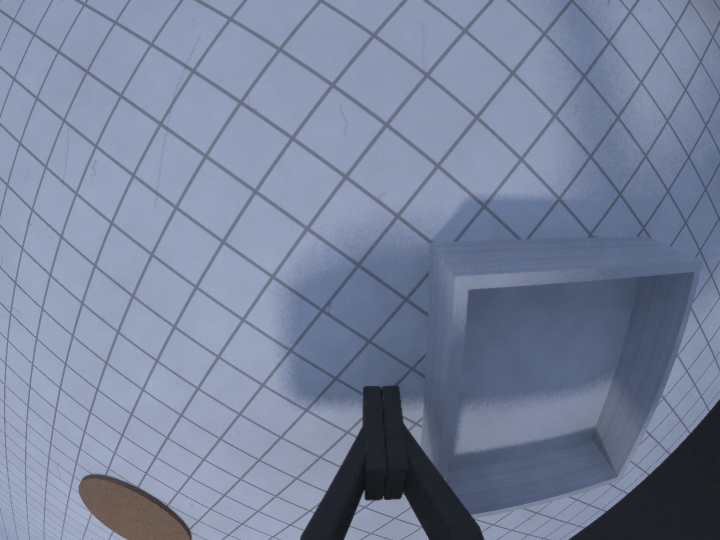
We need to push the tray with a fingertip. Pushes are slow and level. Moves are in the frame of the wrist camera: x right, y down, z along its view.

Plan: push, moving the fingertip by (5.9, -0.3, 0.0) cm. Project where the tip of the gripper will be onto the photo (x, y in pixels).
(524, 390)

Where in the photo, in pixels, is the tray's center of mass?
(547, 381)

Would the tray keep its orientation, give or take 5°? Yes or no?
Yes
